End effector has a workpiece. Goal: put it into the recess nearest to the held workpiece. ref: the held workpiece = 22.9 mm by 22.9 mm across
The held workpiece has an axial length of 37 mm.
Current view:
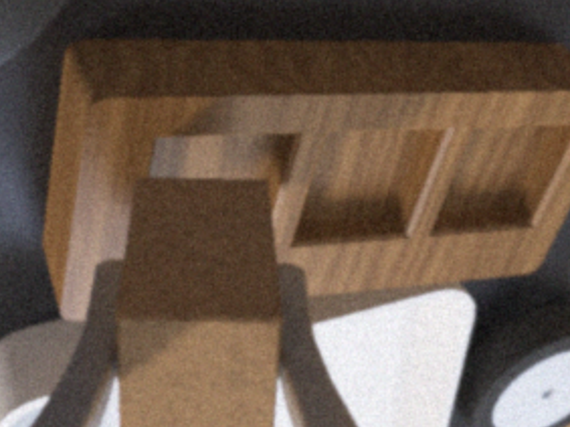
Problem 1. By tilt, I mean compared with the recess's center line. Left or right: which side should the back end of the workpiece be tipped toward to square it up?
Right
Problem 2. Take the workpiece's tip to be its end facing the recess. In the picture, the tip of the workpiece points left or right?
right
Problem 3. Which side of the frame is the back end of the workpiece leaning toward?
Left
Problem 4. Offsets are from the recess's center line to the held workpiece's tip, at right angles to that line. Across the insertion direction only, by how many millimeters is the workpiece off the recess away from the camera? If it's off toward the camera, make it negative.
-3.1 mm
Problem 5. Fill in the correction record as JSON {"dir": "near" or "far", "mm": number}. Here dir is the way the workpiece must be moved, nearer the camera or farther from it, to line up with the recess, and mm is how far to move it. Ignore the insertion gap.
{"dir": "far", "mm": 3.1}
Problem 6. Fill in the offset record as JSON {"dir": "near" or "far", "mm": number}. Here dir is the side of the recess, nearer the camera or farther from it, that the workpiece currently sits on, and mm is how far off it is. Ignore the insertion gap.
{"dir": "near", "mm": 3.1}
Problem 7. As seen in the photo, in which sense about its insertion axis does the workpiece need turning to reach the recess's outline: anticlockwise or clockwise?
clockwise
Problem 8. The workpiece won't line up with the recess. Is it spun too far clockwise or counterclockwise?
It's spun 9° too far counterclockwise.
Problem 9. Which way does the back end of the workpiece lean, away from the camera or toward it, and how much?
Toward the camera, 15 degrees.
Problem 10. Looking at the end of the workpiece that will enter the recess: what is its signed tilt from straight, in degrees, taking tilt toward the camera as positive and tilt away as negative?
-15°
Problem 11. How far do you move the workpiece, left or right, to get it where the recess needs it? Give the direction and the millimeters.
5.1 mm right
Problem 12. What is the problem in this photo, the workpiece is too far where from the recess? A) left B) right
A
